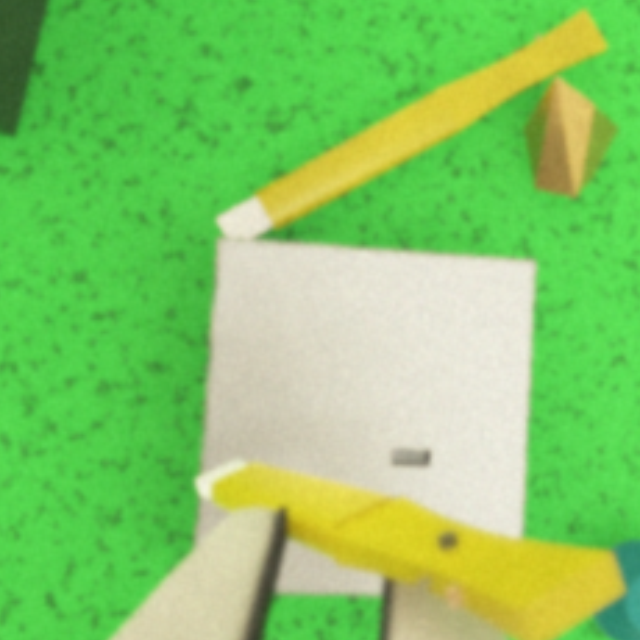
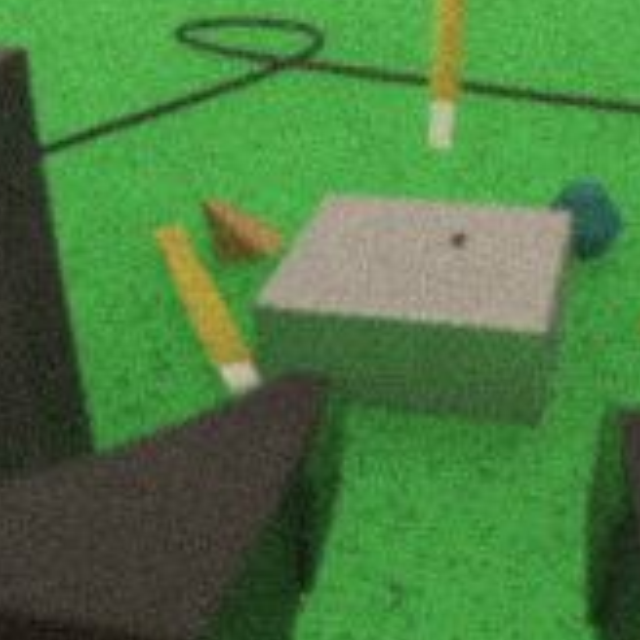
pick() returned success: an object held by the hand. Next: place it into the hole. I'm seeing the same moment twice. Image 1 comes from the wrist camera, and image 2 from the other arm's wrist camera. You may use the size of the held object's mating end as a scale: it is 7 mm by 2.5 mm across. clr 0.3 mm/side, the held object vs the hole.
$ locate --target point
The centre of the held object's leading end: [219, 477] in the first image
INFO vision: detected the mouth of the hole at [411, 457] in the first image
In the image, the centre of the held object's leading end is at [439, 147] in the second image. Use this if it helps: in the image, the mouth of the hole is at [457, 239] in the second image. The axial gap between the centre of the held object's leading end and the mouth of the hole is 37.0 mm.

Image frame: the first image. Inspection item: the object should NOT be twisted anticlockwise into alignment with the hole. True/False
True
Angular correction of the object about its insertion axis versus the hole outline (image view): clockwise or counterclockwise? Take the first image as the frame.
clockwise
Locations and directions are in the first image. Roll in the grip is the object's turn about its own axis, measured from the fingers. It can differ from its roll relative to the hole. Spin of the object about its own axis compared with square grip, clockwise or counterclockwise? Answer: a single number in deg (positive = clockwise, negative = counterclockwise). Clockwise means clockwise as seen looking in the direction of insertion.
-25
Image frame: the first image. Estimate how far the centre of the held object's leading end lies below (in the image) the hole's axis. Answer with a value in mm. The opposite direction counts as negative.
+0.2
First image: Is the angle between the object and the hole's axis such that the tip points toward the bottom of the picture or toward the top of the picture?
Up
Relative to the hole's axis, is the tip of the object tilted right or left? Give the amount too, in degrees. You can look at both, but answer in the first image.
22° left
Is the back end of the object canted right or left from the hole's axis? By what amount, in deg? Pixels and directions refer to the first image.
22° right
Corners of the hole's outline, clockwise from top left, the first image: [392, 448], [431, 450], [430, 466], [391, 464]
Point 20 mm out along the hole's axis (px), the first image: [422, 465]
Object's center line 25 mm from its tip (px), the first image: [277, 497]
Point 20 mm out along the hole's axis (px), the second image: [457, 163]
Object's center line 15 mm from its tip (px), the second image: [444, 74]
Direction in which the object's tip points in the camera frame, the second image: [-0.07, 0.98, 0.19]
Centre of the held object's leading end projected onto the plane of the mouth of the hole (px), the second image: [440, 304]
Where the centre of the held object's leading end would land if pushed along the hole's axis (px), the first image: [234, 460]
